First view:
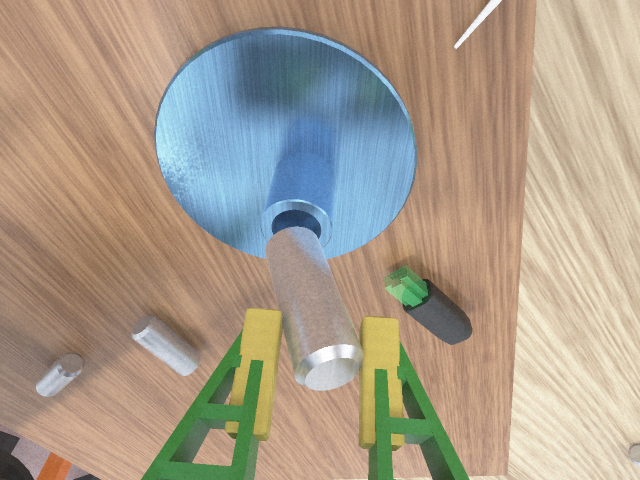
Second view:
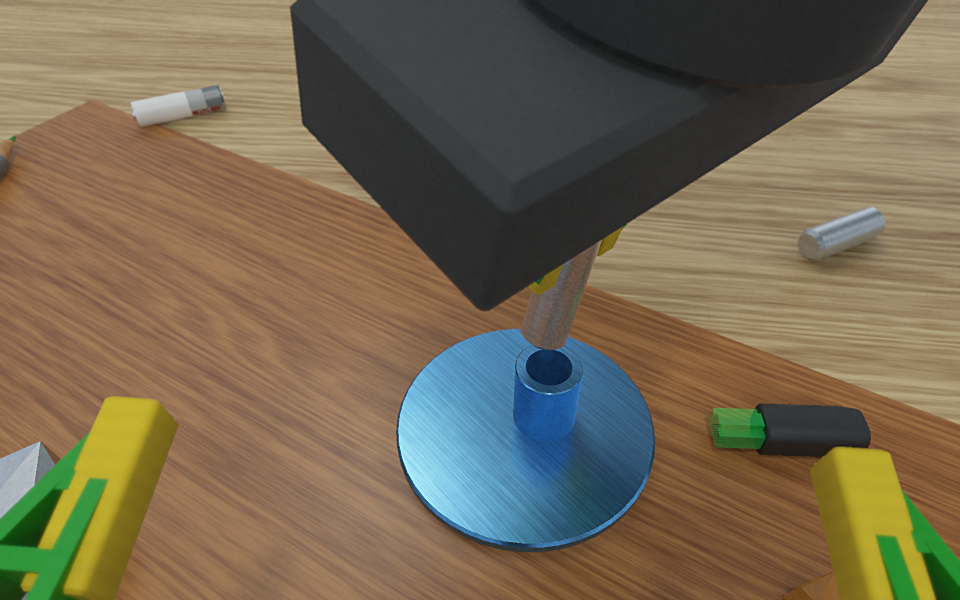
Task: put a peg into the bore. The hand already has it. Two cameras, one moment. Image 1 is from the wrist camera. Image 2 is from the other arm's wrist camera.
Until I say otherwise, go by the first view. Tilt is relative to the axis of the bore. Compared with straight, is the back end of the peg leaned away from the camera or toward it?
Toward the camera

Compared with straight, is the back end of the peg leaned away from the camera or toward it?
Toward the camera

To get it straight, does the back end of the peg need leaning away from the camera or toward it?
Away from the camera

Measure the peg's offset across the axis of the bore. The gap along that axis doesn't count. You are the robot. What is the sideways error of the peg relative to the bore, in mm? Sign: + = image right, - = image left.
-0.8 mm

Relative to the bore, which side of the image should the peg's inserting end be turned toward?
Right

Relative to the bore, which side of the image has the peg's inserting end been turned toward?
Left

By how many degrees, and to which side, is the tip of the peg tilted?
18° to the left

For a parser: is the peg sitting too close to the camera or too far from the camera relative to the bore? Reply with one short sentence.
It is too close to the camera.

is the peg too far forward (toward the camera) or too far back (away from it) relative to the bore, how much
too far forward, 3.5 mm

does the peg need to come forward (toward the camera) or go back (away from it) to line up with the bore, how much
back, 3.5 mm
